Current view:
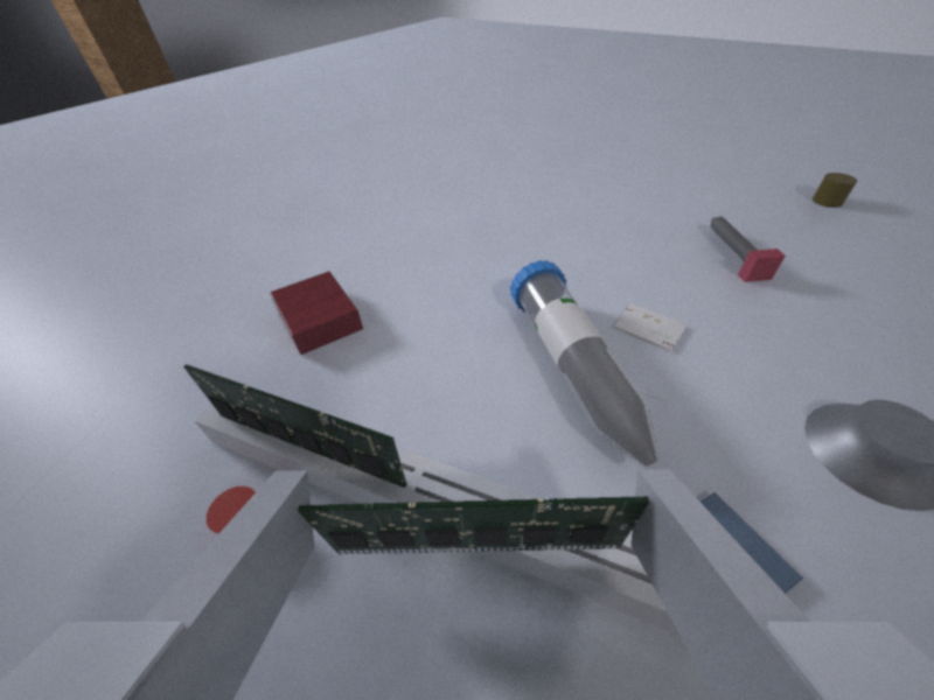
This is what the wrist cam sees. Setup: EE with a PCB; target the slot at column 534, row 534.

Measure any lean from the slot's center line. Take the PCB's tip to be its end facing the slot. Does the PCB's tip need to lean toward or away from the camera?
It needs to lean toward the camera.

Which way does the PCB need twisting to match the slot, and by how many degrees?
Clockwise, 22.3°

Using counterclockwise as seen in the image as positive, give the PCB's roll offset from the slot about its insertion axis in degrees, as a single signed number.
22.3

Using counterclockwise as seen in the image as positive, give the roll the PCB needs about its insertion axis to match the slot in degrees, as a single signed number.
-22.3

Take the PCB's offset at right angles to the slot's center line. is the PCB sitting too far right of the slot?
no

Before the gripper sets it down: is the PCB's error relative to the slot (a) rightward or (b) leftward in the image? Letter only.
b

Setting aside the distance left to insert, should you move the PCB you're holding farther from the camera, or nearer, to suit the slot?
Farther

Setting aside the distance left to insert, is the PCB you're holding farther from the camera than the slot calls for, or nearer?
Nearer
